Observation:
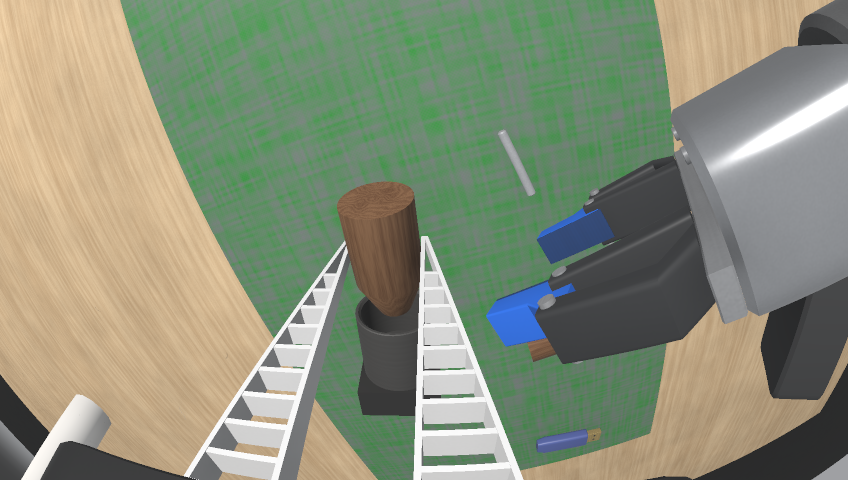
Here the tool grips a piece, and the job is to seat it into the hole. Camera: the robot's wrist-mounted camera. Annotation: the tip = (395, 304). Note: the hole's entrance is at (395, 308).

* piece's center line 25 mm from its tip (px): (387, 261)
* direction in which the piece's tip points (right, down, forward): [0.10, 0.82, 0.56]
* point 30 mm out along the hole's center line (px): (390, 250)
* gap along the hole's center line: 1.2 mm
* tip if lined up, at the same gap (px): (395, 306)
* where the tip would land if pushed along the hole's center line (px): (395, 306)
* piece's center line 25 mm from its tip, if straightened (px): (391, 257)

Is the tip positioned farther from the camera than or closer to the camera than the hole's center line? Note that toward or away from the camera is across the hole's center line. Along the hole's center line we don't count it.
farther

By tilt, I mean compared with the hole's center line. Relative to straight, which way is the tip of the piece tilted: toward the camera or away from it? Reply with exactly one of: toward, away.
away

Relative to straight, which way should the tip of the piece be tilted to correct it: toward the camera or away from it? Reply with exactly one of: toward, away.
toward

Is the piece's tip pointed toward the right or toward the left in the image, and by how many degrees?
Toward the right, 5°

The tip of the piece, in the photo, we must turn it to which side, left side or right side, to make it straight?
left
